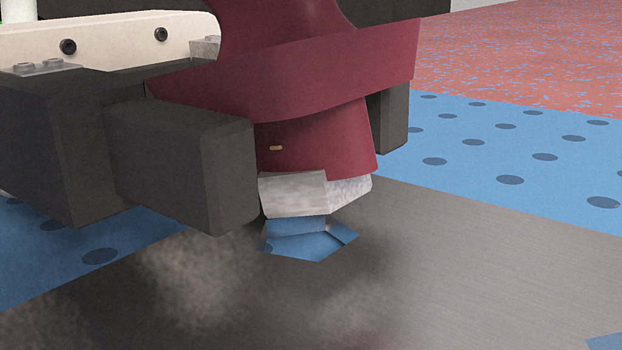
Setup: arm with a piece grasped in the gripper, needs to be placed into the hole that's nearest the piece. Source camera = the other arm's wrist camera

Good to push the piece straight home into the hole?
Not yet. Swing the piece's rear end 10° to the right and 9° toward the viewer, pivoting on its tip. Move the piece 3.4 mm to the left and 3.1 mm away from the viewer. Then slide it straight in.
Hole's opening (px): (304, 234)
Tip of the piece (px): (316, 200)
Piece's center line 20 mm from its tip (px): (299, 125)
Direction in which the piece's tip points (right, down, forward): [0.21, 0.95, 0.22]

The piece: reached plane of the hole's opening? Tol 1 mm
No
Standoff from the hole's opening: 11.4 mm
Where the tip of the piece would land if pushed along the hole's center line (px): (317, 239)
